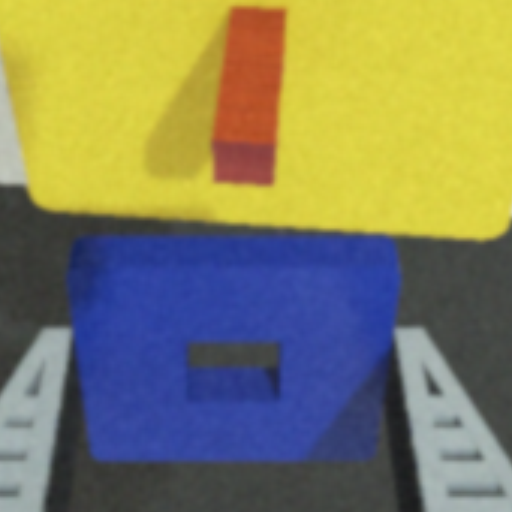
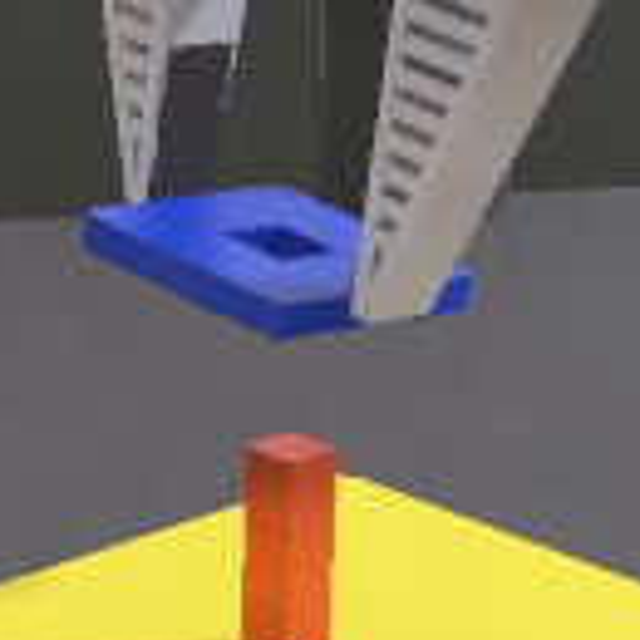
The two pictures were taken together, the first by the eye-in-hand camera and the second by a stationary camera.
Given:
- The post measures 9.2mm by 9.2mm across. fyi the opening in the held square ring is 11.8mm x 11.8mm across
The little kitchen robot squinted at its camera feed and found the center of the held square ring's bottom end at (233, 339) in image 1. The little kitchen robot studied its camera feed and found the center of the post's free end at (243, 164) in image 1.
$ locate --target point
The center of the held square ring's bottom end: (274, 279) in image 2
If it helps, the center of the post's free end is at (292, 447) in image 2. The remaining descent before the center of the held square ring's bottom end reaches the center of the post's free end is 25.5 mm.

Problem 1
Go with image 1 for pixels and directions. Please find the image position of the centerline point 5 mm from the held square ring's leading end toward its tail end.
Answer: (233, 371)
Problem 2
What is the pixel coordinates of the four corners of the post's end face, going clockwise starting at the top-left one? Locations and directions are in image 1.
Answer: (211, 139), (275, 143), (274, 187), (212, 183)
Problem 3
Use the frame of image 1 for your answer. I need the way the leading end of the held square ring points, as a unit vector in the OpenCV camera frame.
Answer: [0.00, -0.59, 0.81]
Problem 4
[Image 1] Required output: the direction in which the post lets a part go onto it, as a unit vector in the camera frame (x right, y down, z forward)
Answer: [0.09, -0.66, 0.75]
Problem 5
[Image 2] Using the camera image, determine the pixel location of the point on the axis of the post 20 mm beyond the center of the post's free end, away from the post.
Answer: (296, 309)
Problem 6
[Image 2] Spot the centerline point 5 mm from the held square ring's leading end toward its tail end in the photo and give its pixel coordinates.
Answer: (280, 243)
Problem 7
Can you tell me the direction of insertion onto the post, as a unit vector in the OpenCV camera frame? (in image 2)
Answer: [-0.03, 0.86, 0.51]
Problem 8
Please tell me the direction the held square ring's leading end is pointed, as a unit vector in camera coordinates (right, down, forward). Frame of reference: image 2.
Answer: [-0.16, 0.85, 0.50]
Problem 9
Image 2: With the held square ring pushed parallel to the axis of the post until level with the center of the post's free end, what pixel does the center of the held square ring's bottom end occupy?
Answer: (268, 457)
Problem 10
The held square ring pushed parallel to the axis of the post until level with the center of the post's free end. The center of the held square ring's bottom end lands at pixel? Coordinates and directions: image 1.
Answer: (249, 189)
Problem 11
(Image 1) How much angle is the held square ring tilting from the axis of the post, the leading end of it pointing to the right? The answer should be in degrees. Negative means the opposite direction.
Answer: -5
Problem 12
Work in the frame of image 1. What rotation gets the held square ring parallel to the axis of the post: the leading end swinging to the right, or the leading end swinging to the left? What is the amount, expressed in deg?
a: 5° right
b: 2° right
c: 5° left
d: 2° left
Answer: a
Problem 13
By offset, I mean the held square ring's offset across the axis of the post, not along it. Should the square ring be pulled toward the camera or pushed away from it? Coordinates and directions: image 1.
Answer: pulled
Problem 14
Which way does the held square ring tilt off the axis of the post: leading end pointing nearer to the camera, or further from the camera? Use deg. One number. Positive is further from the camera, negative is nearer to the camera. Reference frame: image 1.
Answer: 6
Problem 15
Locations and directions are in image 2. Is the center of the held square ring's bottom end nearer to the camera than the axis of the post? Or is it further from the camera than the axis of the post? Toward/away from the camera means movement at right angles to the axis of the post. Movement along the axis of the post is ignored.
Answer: Nearer
